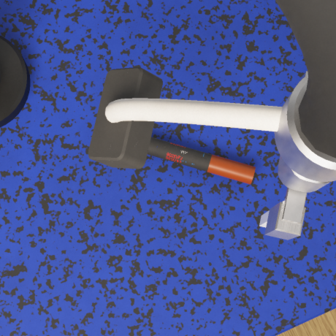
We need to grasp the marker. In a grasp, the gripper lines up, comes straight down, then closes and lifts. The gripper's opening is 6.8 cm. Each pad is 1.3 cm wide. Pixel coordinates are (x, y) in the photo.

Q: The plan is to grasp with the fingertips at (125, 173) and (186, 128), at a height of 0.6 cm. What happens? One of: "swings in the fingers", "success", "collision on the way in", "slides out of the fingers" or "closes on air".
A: success
